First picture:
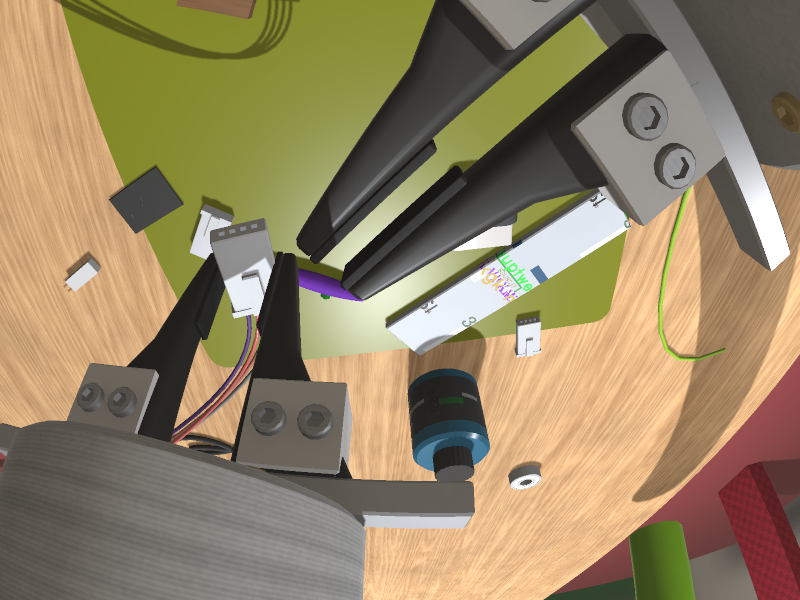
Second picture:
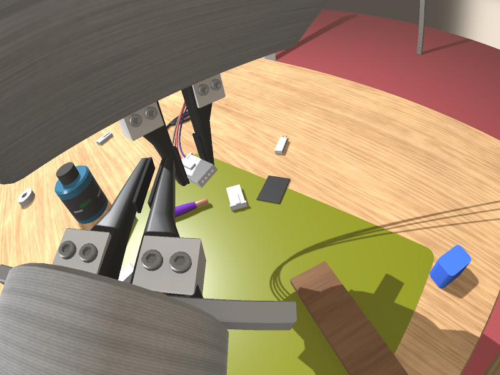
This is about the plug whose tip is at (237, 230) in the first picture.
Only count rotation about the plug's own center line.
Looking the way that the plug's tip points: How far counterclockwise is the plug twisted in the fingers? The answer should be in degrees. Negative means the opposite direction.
-19.7
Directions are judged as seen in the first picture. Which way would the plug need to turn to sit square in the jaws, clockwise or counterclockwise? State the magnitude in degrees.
clockwise, 19.7 deg
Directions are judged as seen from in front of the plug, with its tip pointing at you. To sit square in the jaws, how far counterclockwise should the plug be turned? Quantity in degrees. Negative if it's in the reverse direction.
-19.7
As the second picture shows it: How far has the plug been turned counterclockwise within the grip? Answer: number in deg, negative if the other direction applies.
19.7
